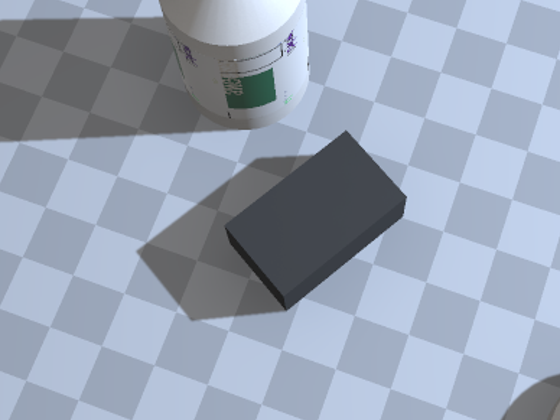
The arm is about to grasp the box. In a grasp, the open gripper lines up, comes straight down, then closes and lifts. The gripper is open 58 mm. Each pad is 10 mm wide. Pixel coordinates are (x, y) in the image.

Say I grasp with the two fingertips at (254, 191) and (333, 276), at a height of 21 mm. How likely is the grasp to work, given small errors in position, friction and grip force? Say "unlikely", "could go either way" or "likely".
likely
